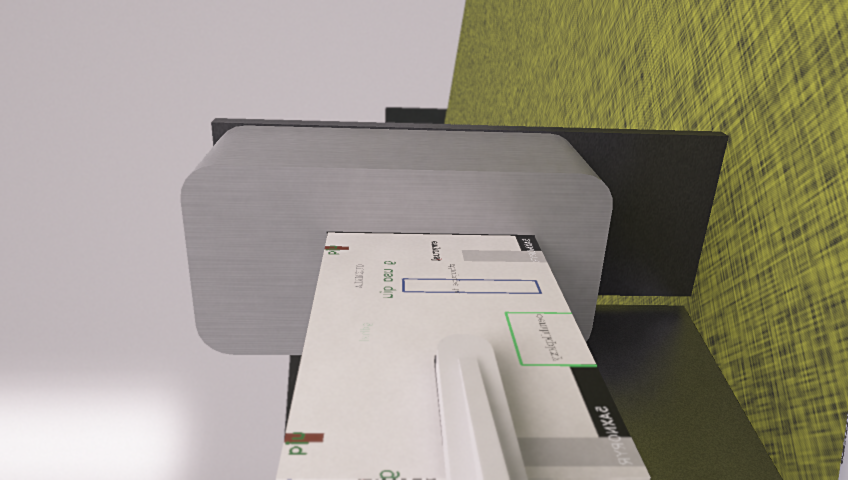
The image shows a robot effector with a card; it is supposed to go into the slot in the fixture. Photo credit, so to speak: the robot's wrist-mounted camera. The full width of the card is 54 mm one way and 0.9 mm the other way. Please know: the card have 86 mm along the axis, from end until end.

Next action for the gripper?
It's lined up and straight, so slide it straight in.
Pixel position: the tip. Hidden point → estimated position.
(432, 235)
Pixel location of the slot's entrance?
(431, 235)
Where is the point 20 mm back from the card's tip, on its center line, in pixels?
(436, 270)
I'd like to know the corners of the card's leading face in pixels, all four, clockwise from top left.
(333, 232), (529, 235), (528, 238), (333, 235)
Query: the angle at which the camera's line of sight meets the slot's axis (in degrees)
24 degrees
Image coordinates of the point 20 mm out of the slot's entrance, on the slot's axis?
(436, 270)
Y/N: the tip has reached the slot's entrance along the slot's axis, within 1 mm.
yes
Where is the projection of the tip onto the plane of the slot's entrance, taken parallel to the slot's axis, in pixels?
(432, 235)
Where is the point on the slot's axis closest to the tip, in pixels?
(431, 235)
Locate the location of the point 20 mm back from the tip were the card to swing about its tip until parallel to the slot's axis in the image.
(436, 270)
